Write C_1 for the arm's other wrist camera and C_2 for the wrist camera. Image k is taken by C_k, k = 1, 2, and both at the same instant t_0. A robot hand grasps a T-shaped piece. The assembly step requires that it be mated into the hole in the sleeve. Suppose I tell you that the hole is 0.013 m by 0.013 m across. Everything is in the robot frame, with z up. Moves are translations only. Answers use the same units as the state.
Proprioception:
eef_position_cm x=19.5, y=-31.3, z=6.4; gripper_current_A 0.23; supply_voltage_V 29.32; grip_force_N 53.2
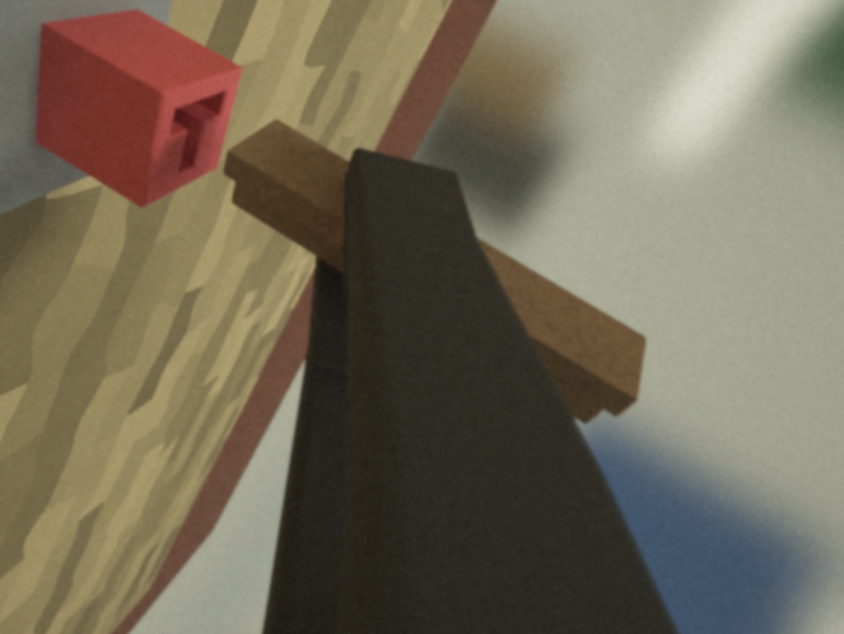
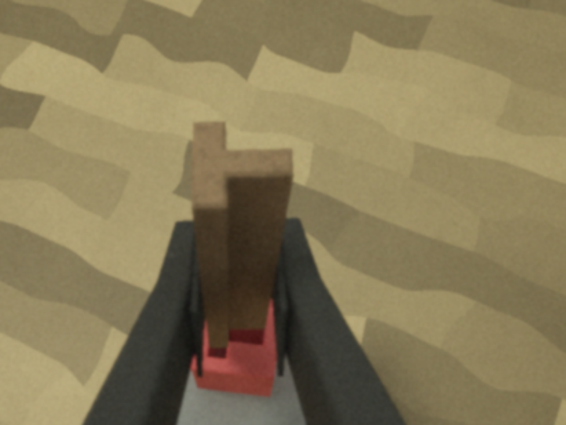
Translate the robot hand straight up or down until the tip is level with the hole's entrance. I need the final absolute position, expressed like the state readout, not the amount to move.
x=19.5, y=-31.3, z=5.5

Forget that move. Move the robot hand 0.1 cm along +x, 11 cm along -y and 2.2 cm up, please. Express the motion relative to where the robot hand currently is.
x=0.1, y=-11.0, z=2.2
